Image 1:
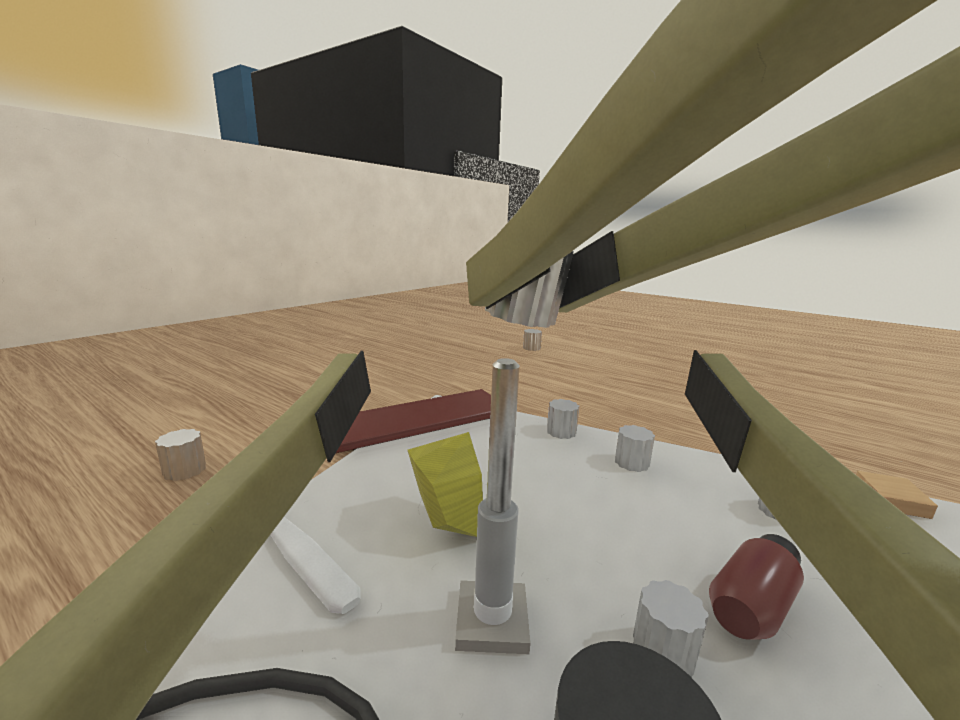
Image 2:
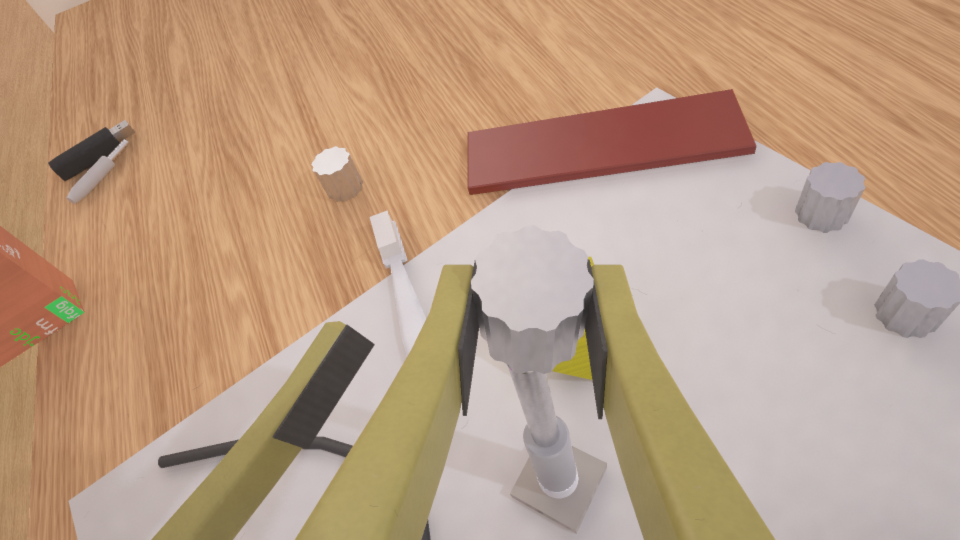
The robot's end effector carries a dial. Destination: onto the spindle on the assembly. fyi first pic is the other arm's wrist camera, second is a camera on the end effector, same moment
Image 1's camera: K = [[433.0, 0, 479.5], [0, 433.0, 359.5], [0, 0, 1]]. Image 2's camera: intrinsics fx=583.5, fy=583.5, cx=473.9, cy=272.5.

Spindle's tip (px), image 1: (506, 361)
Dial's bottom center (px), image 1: (519, 316)
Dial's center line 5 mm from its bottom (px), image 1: (523, 299)
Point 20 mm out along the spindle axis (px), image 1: (510, 293)
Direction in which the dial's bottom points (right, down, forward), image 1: [-0.19, 0.92, 0.34]
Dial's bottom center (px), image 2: (531, 325)
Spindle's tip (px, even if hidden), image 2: (523, 354)
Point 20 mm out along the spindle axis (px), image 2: (509, 307)
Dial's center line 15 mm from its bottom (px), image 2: (531, 291)
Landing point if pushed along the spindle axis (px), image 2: (538, 356)
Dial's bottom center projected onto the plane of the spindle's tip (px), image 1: (517, 360)

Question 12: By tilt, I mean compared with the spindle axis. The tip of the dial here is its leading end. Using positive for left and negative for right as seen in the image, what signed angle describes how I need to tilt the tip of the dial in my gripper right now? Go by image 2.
-5°

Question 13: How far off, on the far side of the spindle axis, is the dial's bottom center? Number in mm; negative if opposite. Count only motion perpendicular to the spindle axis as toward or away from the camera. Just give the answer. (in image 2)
-1.3

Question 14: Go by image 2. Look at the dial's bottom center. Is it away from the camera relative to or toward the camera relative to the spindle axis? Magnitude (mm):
Toward, 1.3 mm

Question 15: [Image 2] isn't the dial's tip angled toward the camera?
no

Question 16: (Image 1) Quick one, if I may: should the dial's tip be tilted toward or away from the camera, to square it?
Toward
